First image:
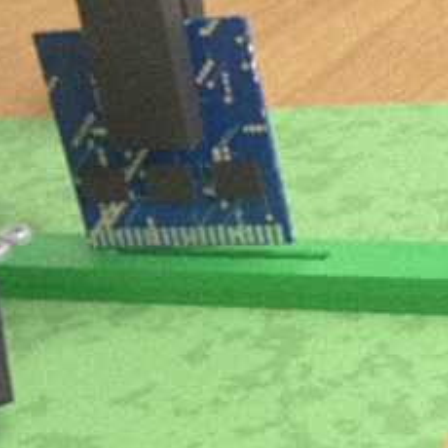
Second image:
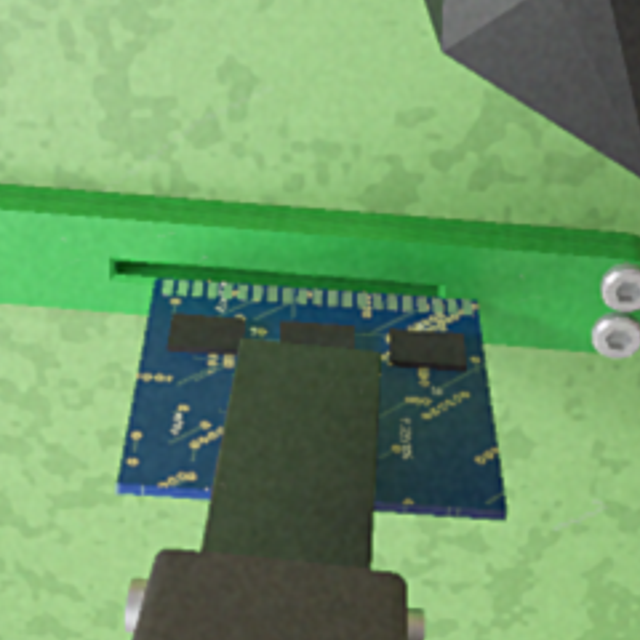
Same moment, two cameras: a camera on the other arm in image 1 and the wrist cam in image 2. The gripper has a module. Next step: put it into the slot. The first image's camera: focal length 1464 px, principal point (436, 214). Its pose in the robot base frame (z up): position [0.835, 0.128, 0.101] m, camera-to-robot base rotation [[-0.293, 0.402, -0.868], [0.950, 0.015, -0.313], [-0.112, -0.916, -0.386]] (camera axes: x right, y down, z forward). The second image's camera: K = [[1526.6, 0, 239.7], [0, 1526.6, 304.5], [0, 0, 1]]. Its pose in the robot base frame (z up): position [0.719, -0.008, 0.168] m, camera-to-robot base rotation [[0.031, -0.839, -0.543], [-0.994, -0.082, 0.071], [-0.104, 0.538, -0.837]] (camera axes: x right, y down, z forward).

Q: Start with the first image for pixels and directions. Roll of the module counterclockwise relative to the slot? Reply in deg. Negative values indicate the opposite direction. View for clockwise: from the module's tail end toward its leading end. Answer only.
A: -1.0
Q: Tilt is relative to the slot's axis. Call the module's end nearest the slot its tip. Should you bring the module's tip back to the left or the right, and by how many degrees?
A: The left, 2.7°
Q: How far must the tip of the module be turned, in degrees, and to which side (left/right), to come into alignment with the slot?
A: 2.7 degrees, left
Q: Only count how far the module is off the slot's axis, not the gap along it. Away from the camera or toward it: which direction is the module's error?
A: Away from the camera.
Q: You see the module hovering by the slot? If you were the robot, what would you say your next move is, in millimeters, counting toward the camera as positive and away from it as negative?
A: +3.0 mm
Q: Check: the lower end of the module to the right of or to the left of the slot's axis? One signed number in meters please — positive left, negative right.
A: 0.0046
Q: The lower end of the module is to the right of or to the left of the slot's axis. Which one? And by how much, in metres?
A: Left, 0.0046 m
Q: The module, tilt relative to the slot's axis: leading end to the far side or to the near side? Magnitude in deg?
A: Near side, 1.4 degrees
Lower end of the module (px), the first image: (190, 245)
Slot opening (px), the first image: (216, 252)
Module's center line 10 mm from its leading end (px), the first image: (178, 196)
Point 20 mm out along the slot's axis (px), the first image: (198, 154)
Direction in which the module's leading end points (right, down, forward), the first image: [0.16, 0.91, 0.37]
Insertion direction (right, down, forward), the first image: [0.11, 0.92, 0.39]
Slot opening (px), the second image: (275, 282)
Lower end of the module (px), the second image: (315, 293)
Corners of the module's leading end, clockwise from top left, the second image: (156, 277), (475, 299), (473, 309), (156, 287)
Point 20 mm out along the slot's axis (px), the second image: (262, 367)
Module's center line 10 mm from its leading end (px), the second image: (314, 334)
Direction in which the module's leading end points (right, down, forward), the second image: [0.05, -0.54, 0.84]
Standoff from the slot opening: 0.0013 m
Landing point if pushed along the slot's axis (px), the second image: (315, 288)
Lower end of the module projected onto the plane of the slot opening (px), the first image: (191, 251)
